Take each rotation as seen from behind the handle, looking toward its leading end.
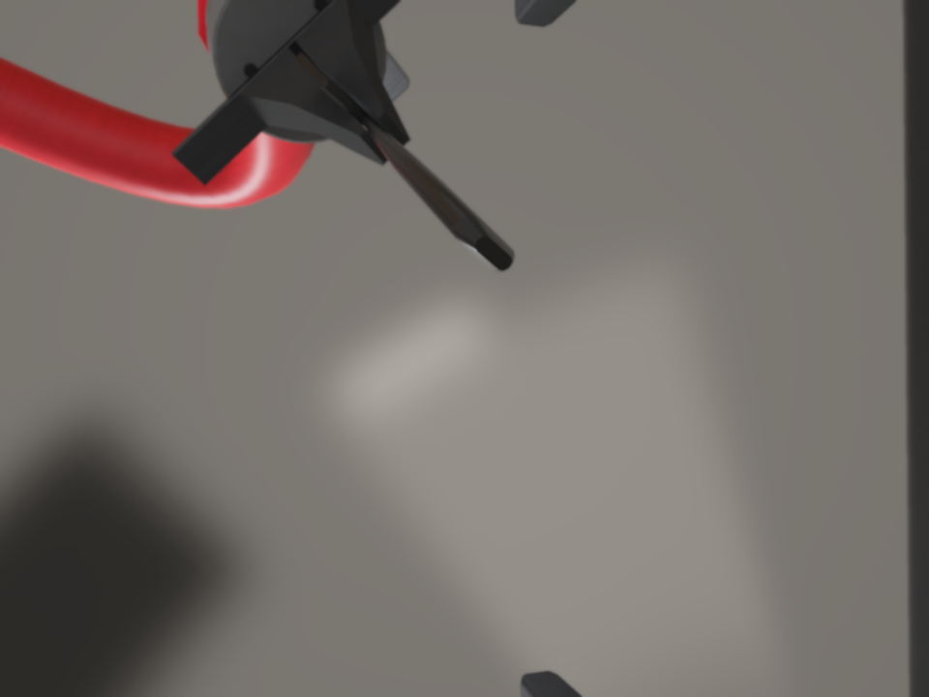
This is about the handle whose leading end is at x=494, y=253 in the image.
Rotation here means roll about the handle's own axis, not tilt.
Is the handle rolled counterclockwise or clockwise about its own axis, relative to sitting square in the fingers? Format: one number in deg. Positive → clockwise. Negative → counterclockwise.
7
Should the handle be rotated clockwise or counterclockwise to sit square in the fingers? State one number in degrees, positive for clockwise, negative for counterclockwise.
-7
